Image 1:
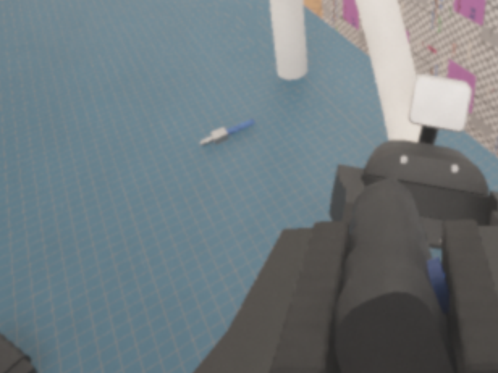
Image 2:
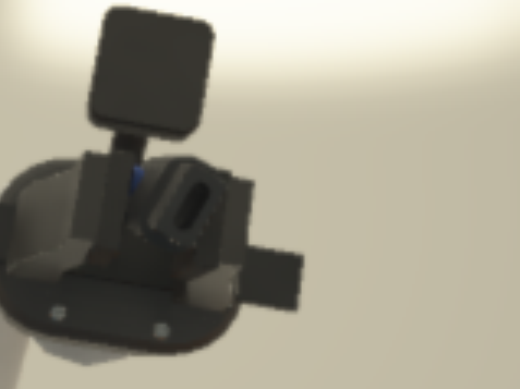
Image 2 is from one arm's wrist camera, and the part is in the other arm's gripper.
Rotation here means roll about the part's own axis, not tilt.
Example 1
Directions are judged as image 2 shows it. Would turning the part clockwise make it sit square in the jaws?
no
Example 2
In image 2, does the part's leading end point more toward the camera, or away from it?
toward
